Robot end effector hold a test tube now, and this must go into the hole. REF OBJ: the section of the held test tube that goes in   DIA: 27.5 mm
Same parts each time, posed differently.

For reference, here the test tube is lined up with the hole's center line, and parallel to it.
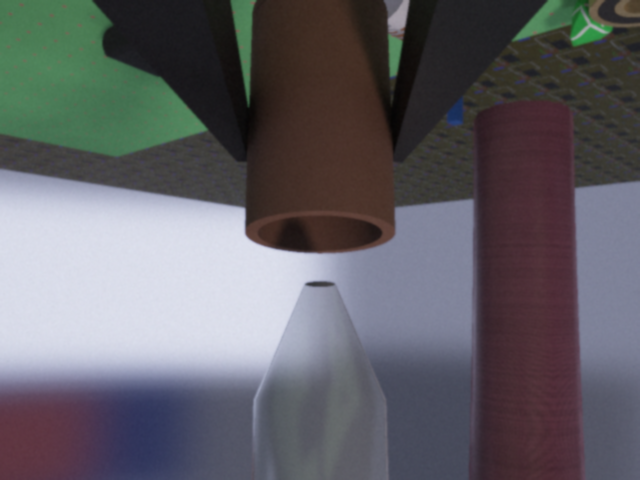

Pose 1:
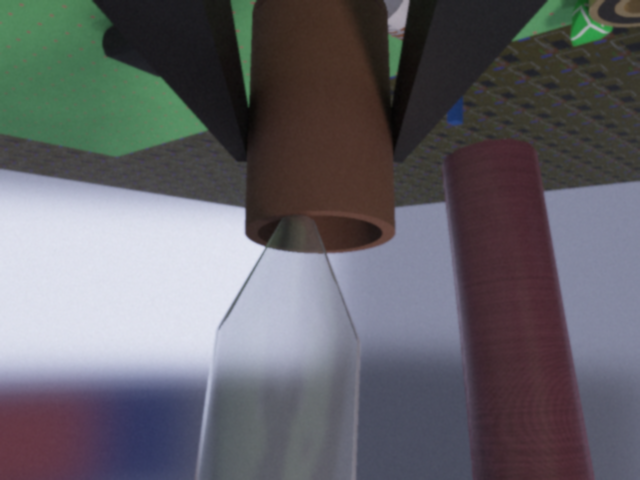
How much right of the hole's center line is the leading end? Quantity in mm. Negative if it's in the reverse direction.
-5
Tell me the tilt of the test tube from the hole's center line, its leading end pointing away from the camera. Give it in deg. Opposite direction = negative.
8
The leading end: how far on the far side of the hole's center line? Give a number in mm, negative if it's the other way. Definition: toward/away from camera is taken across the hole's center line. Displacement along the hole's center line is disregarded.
-12
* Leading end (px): (298, 222)
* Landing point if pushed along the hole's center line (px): (298, 218)

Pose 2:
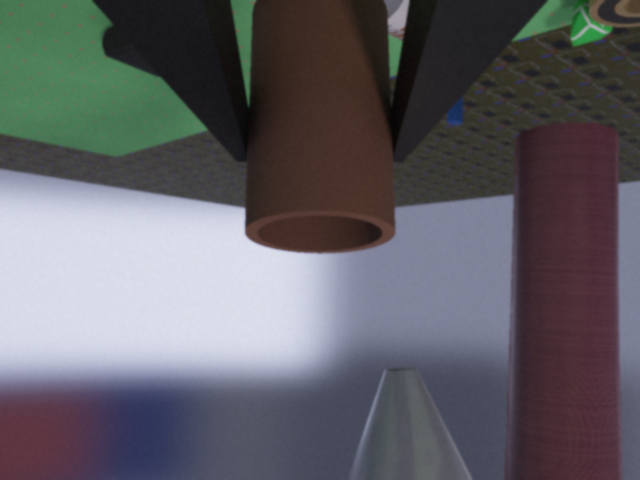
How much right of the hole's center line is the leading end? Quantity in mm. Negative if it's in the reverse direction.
17
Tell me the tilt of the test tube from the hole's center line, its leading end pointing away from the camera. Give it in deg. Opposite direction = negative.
1
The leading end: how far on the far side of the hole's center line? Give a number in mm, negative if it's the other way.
5
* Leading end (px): (400, 369)
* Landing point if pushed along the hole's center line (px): (396, 239)

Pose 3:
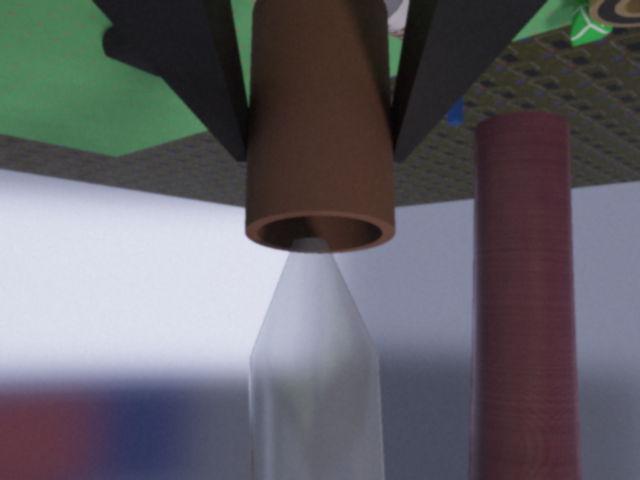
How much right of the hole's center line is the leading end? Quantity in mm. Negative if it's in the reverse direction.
-2
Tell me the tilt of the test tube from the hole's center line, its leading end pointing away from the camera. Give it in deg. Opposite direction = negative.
-6
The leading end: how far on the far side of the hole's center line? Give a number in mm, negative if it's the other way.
-3
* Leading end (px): (309, 240)
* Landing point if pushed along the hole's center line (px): (309, 231)

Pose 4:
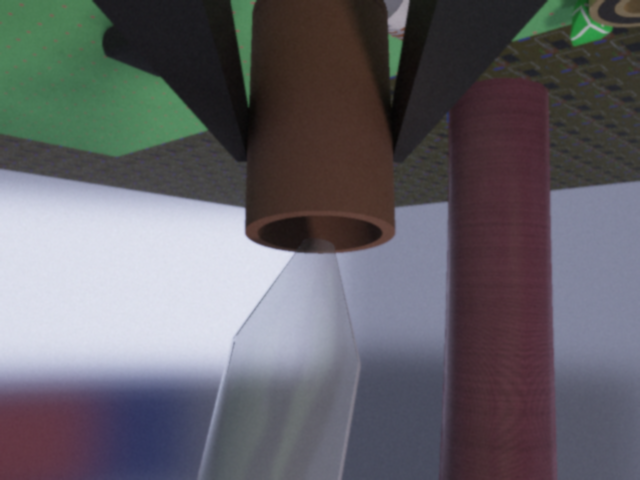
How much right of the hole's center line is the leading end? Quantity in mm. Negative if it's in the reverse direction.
0
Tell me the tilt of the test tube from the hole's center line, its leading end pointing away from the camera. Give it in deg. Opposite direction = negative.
4
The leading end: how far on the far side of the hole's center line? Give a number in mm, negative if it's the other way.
0
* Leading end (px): (319, 243)
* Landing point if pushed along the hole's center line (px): (319, 234)

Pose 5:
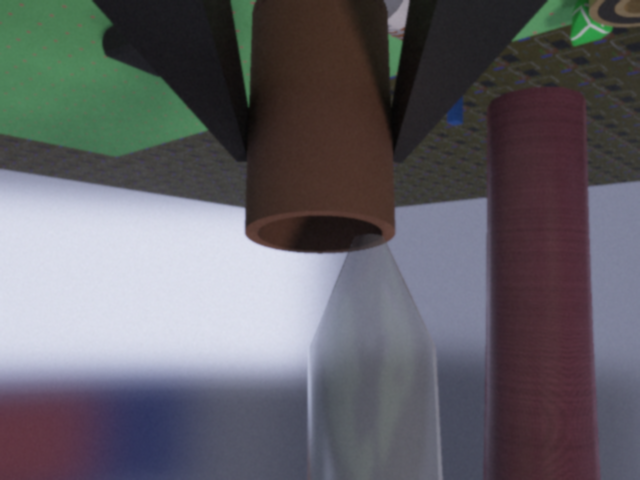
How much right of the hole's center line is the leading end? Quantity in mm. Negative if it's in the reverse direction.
11
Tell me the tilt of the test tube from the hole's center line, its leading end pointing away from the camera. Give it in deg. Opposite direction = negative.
0
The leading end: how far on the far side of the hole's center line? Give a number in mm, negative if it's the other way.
3
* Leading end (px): (369, 238)
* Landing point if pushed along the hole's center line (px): (369, 237)

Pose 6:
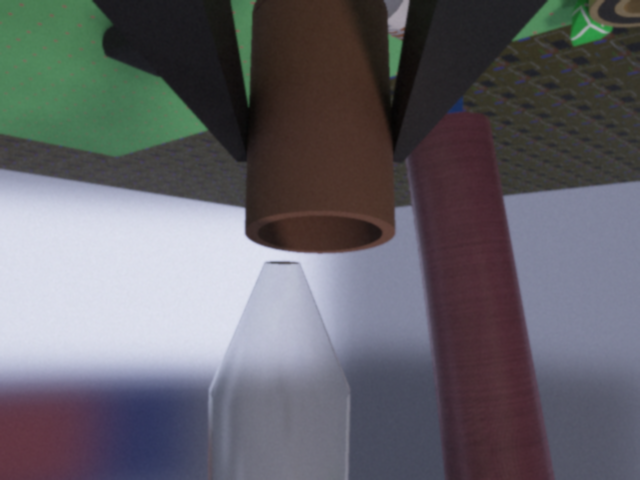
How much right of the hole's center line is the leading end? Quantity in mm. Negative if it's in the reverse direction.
-8
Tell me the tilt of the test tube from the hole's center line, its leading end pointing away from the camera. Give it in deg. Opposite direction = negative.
-19
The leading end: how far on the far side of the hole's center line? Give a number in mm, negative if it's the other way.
-16
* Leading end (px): (282, 262)
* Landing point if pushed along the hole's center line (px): (283, 211)
